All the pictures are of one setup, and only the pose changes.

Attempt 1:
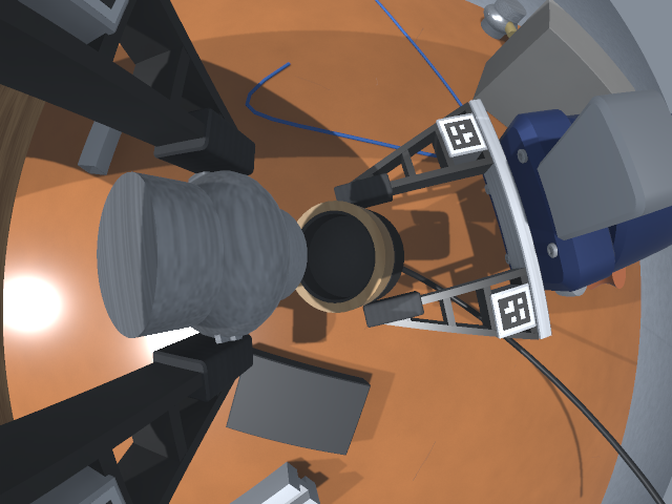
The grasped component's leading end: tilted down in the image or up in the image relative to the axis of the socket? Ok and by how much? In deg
0°
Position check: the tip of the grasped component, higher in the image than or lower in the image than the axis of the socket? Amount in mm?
0.9 mm higher
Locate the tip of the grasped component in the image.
(270, 254)

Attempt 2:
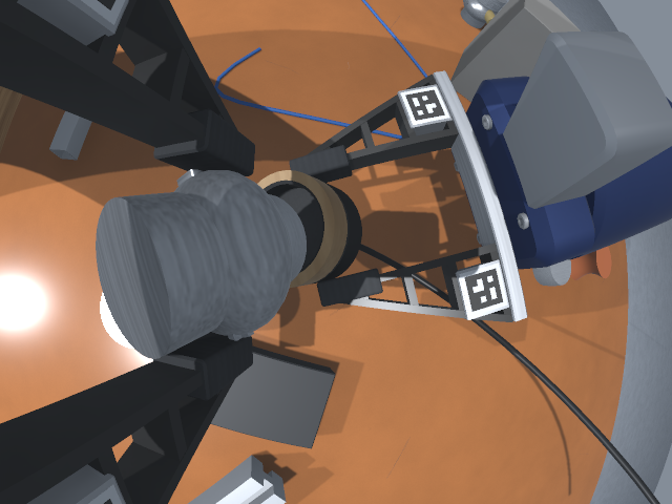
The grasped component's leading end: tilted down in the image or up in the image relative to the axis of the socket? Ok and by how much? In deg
11° up
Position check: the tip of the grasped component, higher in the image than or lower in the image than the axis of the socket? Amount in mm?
3.9 mm lower
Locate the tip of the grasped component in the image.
(268, 241)

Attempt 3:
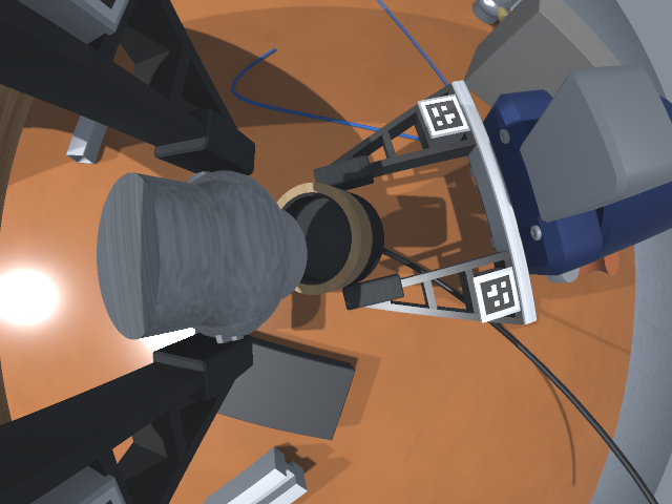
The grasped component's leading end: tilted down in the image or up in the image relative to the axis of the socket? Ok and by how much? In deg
2° down
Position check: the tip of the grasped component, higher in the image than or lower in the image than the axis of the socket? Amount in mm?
4.2 mm lower
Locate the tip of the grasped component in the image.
(269, 254)

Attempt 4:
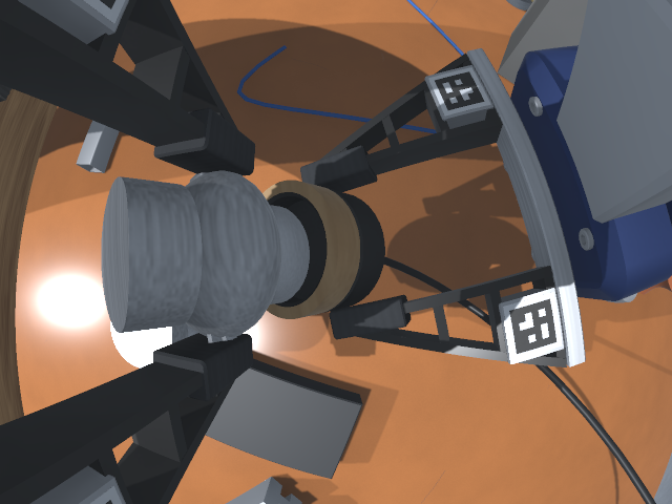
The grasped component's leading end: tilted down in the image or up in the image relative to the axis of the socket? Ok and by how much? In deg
0°
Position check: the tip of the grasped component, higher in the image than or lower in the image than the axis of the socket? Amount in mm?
1.4 mm lower
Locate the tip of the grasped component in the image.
(275, 254)

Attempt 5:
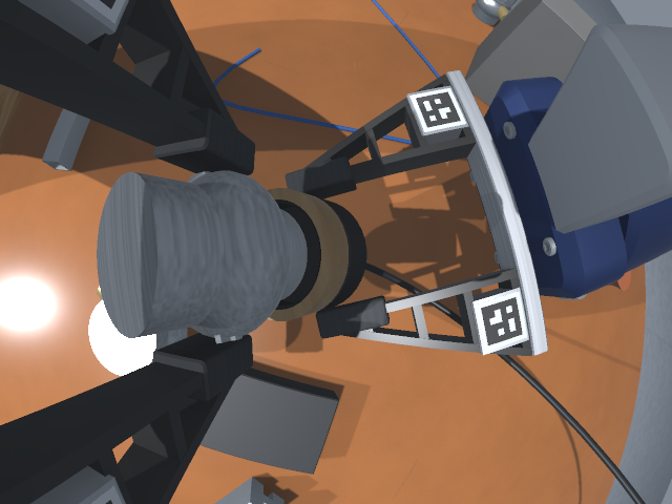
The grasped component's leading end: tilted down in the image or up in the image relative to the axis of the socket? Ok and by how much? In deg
0°
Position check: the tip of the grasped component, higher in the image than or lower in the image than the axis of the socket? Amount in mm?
0.0 mm
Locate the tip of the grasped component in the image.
(270, 254)

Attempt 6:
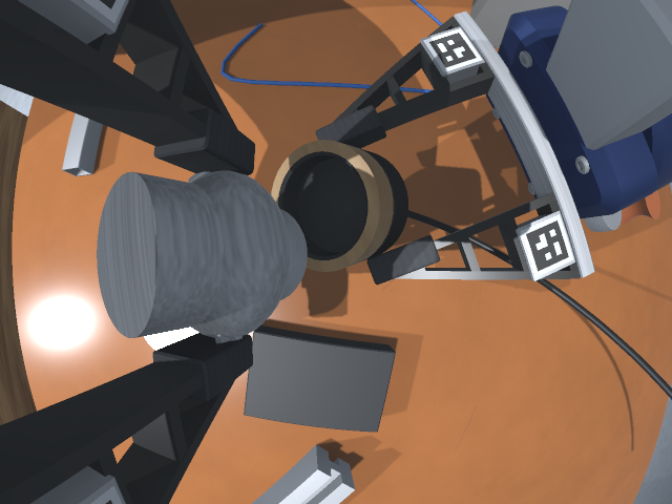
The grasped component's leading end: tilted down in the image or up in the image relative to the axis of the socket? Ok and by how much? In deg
8° down
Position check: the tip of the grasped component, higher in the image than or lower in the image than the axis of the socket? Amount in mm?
11.4 mm lower
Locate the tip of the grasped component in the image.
(270, 254)
